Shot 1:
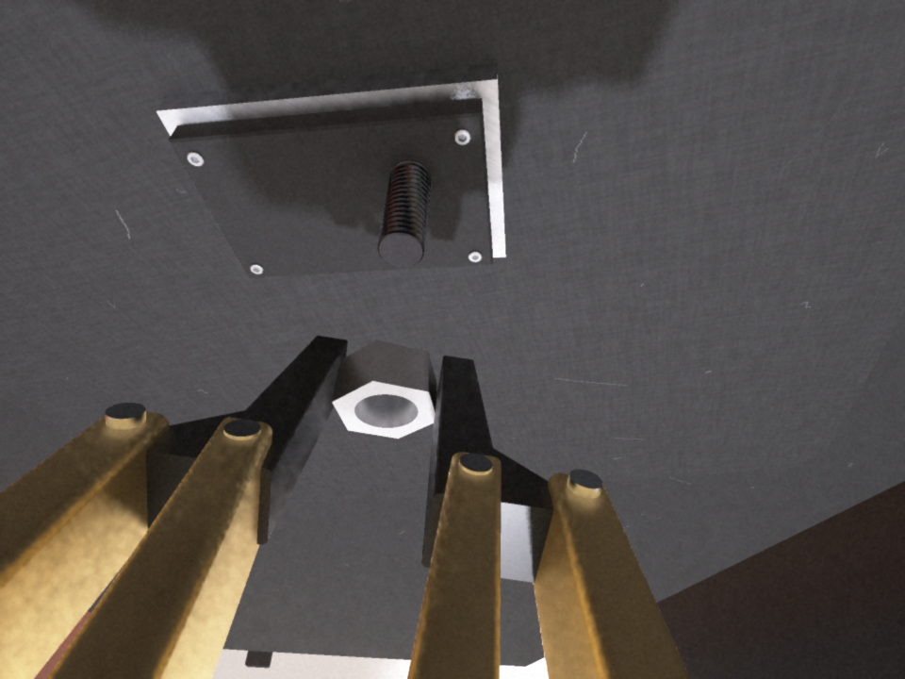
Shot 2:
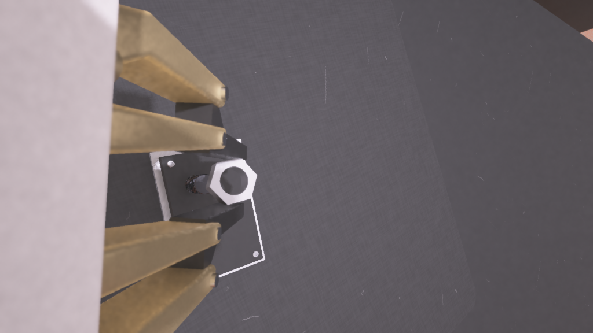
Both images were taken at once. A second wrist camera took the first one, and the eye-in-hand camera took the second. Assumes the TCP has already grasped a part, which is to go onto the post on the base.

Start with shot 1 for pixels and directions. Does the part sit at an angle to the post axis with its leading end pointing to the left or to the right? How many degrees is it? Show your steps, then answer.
Leading end at (388, 371)
10 mm back along its center line: (386, 411)
If it were straight, that would be at (383, 411)
The difference has a component of 3.2 px to the right
At about 4.95 px/mm, that's 3.2 / 4.95 = 0.6 mm
Its back end leans asin(0.6 / 10) = 3° that way, so its leading end points to the left
So: left, 3 degrees
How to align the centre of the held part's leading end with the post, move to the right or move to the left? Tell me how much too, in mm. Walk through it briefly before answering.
Leading end at (388, 371), post at (400, 251)
Gap along the axis ≈ 33.5 mm
Pushed straight on, it lands at (402, 261)
Its miss has a component of 3.5 px to the right
Scale that way ≈ 4.02 px/mm
Offset = 3.5 / 4.02 = 0.9 mm
So: left, 0.9 mm
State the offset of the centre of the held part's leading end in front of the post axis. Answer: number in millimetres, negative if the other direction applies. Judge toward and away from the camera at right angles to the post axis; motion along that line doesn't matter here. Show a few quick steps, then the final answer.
Shot 1: leading end at (388, 371), post at (400, 251)
Shot 2: leading end at (228, 182), post at (205, 184)
Let g be the gap along the axis, d the offset away from shot 1's camera, and s the offset to the right in shot 1
s ≈ 0.9 mm
In shot 1 it looks 25.6 mm out along the axis: 0.69 g + 0.72 d = 25.6
In shot 2 it looks 10.7 mm out along the axis: 0.22 g + 0.97 d + 0.07 s = 10.7
Solving: g = 33.6 mm, d = 3.3 mm
So: -3.3
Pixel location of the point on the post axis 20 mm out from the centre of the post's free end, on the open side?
(392, 312)
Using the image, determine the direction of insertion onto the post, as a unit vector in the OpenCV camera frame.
[0.04, -0.79, 0.61]
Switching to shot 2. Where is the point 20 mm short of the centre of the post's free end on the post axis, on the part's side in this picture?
(214, 183)
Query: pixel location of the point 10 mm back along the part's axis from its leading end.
(234, 180)
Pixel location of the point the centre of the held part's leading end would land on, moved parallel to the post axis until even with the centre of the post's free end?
(211, 182)
